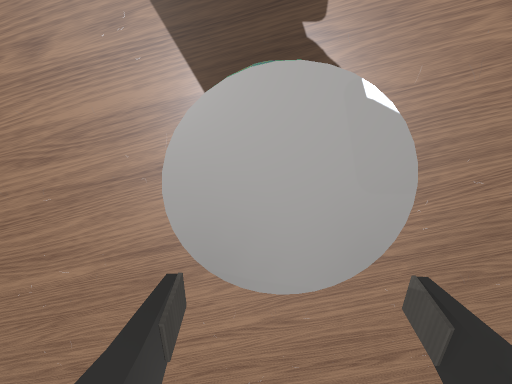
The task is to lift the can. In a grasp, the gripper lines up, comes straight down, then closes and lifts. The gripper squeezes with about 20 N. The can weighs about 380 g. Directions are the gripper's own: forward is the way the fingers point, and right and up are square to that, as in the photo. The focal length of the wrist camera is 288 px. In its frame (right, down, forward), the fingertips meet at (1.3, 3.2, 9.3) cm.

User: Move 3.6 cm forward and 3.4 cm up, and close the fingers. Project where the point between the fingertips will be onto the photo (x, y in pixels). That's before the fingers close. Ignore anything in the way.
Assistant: (291, 155)

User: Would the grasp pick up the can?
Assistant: No.

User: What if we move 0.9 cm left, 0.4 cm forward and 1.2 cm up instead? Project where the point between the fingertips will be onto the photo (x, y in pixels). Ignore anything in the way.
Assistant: (266, 253)

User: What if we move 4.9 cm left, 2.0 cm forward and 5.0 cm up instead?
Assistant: (142, 120)

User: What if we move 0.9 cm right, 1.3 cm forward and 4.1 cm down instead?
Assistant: (305, 342)

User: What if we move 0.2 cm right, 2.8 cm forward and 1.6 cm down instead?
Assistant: (289, 271)
